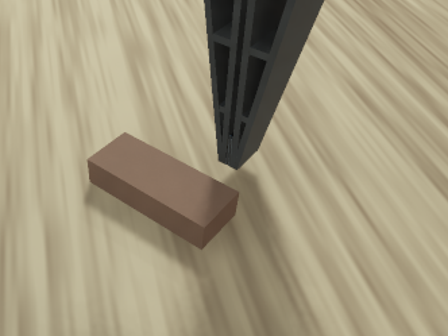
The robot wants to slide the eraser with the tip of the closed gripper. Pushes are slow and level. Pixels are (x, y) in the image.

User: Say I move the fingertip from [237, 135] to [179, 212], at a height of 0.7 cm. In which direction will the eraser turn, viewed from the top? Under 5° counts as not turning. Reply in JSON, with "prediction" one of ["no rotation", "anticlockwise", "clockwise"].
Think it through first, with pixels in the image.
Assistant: In the image, it goes mostly down.
The center of mass is at [160, 186].
The push's line passes right of the center of mass.
Pushing down, right of the center of mass, turns it clockwise.
Answer: {"prediction": "clockwise"}
